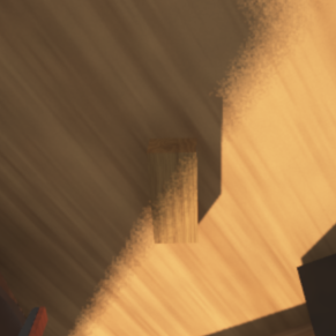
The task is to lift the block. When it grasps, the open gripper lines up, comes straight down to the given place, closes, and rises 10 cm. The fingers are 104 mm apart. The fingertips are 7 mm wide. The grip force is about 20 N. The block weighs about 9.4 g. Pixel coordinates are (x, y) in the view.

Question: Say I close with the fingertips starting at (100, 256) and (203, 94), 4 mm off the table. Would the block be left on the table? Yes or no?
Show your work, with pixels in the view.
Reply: Way in: clear.
The fingers overlap it by 11 mm from their tips.
They meet a corner or a slope.
That's too steep for friction to hold.
Answer: Yes
